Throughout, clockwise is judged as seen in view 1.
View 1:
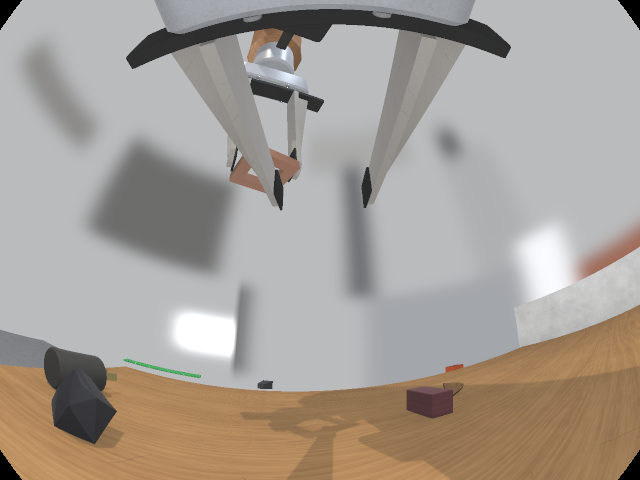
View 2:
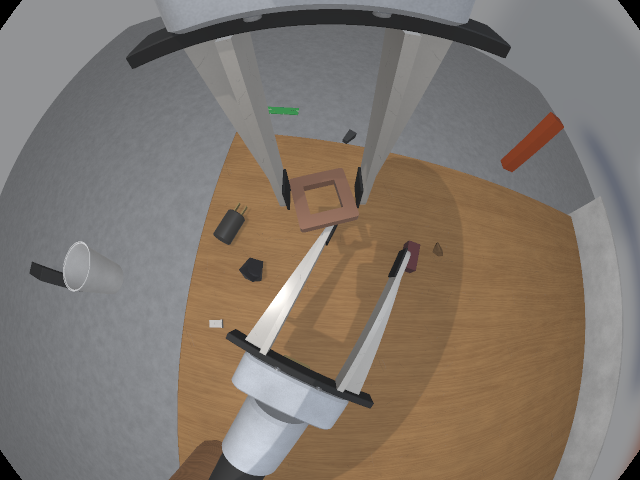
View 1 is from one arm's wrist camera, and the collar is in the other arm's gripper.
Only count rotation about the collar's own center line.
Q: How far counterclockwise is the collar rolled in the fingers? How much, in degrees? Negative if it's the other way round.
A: -13
